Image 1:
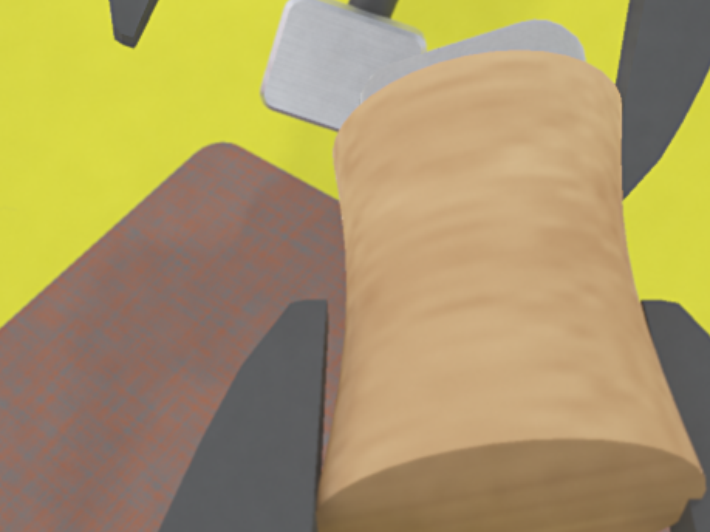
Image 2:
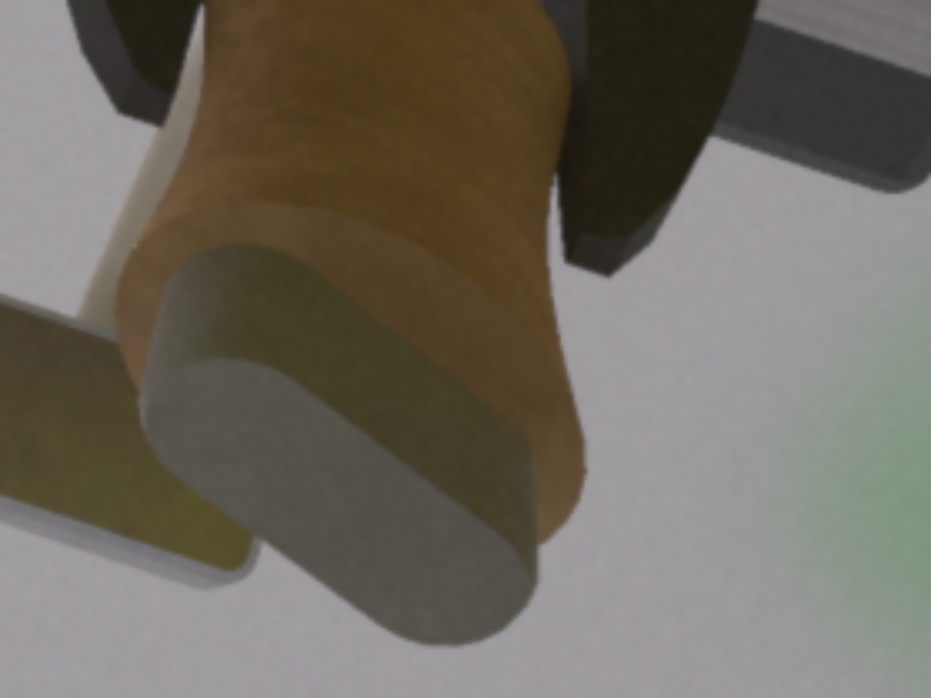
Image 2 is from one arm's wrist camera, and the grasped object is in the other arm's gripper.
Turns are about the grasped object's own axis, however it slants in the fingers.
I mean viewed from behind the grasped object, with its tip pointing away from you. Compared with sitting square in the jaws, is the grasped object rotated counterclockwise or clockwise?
Counterclockwise
